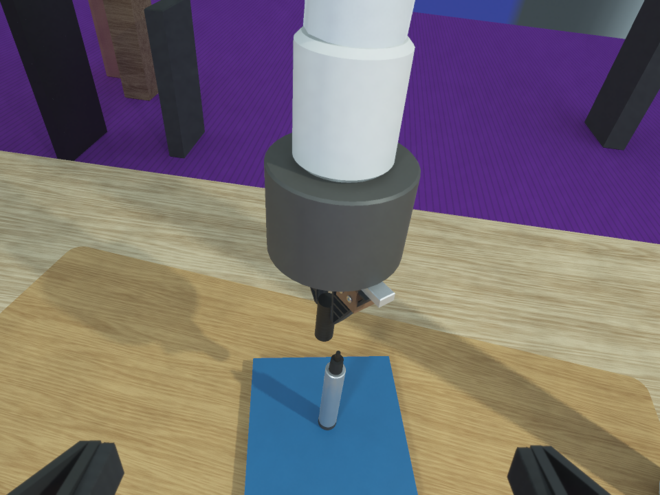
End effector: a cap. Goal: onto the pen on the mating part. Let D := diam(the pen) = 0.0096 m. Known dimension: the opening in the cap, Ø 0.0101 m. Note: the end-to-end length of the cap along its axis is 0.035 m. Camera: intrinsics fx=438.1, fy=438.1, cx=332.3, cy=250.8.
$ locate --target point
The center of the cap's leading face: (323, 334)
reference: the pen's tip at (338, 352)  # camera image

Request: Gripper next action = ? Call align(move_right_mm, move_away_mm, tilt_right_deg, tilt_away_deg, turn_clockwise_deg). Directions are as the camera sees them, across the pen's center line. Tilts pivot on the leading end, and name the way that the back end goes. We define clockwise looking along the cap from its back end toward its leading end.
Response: align(11.3, -12.6, 0, 0, 0)
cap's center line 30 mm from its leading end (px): (327, 304)
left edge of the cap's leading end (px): (314, 333)
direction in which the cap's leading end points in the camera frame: [-0.09, 0.75, 0.66]
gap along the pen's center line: 0 mm
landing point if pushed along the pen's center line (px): (323, 334)
